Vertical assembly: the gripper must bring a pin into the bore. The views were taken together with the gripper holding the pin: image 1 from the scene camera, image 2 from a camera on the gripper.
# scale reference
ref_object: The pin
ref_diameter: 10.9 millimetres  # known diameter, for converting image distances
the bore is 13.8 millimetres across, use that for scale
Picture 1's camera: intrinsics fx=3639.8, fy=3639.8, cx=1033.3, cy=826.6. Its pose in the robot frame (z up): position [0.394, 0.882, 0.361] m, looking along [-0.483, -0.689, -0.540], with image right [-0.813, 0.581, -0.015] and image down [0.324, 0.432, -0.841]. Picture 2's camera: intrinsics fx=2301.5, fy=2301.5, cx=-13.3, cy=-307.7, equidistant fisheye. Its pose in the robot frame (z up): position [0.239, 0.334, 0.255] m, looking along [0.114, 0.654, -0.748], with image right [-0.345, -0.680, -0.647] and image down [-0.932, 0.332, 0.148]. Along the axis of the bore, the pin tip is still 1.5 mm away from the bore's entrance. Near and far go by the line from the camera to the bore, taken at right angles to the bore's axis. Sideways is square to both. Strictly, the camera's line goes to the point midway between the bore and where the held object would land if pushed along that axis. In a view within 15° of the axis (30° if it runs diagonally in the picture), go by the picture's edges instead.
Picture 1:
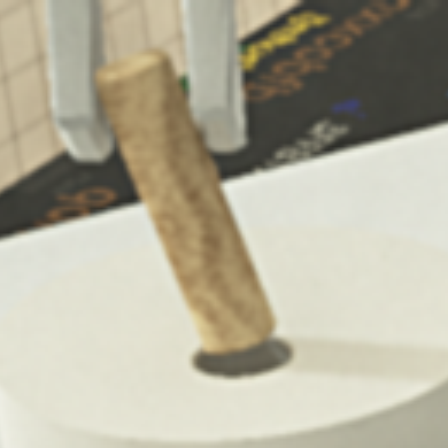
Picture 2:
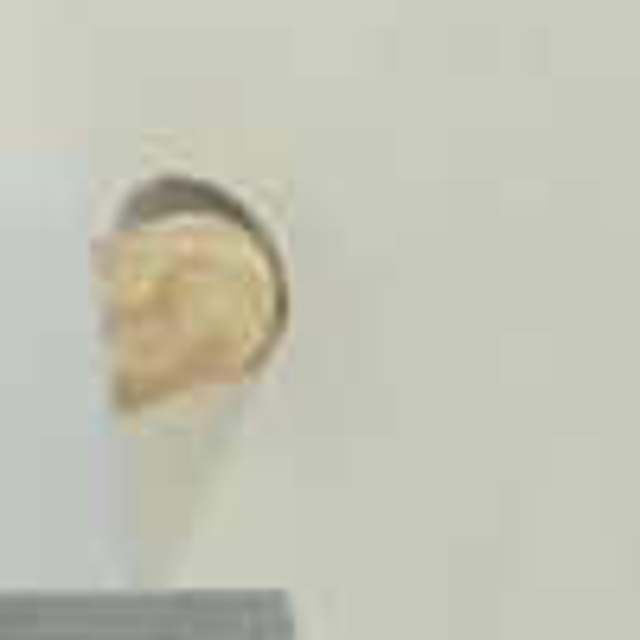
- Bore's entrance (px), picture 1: (243, 355)
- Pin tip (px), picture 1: (242, 340)
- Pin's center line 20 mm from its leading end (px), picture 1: (188, 208)
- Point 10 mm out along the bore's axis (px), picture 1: (233, 290)
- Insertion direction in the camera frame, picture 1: [0.01, 0.84, 0.54]
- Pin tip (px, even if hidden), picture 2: (204, 294)
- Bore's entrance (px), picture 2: (194, 278)
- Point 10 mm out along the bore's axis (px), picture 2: (102, 331)
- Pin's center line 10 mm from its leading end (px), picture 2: (134, 318)
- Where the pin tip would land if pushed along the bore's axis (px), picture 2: (217, 286)
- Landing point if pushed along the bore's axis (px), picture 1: (244, 350)
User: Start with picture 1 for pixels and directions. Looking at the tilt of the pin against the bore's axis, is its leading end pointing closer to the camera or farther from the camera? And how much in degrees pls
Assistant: 10° closer
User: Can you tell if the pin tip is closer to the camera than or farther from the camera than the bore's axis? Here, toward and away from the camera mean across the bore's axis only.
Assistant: Farther
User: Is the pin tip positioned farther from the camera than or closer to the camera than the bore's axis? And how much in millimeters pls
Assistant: 1.8 mm farther
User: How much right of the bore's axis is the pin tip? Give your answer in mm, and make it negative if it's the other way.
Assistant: +0.3
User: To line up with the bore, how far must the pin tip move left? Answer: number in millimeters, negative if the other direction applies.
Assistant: +0.3
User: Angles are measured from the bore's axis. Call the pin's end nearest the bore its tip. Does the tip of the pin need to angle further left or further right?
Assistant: Further left
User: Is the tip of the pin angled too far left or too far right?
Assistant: Too far right
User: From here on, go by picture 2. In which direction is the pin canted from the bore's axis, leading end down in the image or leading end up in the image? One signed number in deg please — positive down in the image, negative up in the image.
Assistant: +6
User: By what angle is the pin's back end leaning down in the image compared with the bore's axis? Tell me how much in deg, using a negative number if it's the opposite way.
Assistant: -6
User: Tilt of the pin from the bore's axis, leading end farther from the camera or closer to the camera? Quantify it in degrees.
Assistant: 16° farther
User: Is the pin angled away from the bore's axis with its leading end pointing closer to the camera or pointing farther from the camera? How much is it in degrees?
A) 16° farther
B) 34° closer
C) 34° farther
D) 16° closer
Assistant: A
